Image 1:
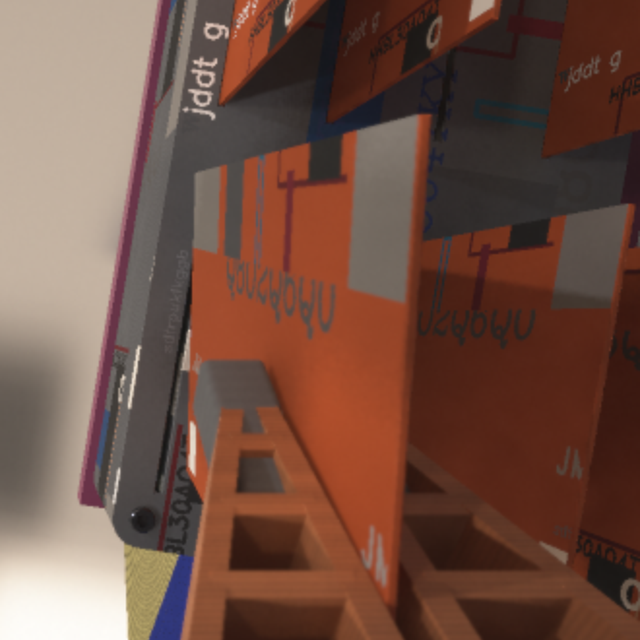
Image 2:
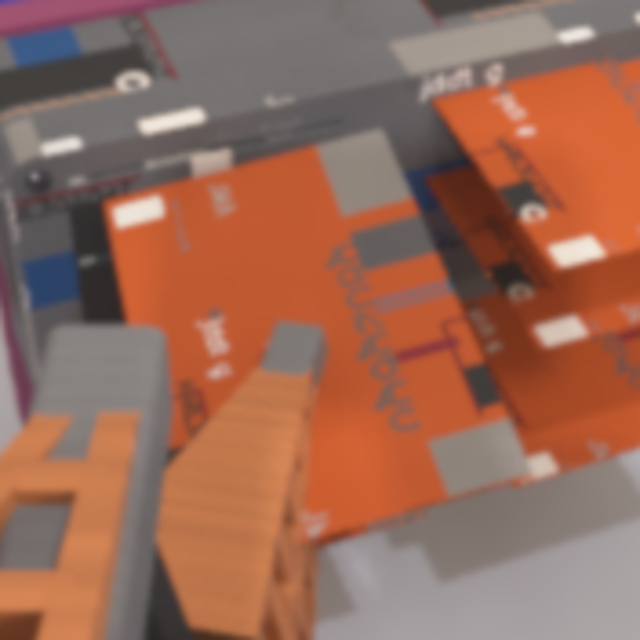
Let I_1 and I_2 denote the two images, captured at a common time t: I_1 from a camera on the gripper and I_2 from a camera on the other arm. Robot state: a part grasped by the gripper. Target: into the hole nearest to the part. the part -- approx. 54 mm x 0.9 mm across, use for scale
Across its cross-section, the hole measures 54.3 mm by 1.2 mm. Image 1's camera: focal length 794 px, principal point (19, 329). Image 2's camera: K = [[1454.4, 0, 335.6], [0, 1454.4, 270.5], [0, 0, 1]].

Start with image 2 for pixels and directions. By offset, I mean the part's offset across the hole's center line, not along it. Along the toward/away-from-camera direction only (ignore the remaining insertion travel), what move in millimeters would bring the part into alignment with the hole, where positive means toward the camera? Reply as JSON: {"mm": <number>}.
{"mm": 2}
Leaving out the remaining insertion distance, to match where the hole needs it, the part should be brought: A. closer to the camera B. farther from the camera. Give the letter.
A
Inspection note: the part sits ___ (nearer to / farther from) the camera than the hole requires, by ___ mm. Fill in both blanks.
Farther from, 2 mm
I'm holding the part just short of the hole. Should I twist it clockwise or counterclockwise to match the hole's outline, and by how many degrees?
Clockwise, 9 degrees.
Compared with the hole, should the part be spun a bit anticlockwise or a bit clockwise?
clockwise
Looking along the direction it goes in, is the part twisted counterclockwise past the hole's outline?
Yes.
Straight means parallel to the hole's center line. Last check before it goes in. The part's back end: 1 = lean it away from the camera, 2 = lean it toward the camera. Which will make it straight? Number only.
1
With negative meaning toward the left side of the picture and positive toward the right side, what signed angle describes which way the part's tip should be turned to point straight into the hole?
-7°
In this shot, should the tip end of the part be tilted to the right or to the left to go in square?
It should be tilted to the left.
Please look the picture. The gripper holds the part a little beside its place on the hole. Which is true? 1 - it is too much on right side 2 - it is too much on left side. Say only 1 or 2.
1
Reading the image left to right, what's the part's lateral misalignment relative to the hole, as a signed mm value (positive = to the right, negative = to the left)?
+5 mm
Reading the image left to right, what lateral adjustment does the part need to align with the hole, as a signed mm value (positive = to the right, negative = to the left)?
-5 mm
